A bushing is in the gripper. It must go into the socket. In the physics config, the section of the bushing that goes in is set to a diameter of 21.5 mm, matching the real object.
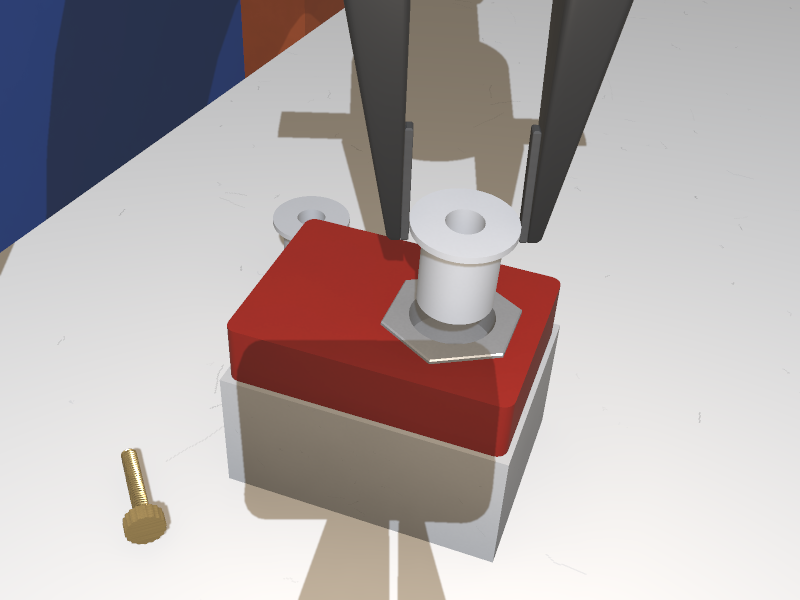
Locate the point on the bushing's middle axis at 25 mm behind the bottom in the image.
(464, 226)

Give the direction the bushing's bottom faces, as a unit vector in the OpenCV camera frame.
[-0.06, 0.74, 0.67]

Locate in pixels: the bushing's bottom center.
(454, 297)

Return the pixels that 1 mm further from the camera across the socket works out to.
2.3

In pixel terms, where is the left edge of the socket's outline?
(409, 310)

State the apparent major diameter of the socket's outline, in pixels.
87 px

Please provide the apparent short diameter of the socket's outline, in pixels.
55 px

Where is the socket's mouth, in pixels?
(452, 315)

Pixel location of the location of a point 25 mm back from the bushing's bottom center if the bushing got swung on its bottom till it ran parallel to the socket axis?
(462, 223)

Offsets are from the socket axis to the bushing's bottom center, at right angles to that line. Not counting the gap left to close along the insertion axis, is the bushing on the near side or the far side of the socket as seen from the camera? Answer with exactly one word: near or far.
near

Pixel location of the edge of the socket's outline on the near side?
(449, 343)

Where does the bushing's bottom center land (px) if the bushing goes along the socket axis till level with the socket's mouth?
(452, 318)

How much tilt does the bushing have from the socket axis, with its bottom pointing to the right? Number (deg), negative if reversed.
-2

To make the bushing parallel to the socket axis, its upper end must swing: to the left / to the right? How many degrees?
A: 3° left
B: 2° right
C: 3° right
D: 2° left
D

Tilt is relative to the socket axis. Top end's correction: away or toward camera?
away

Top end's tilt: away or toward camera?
toward
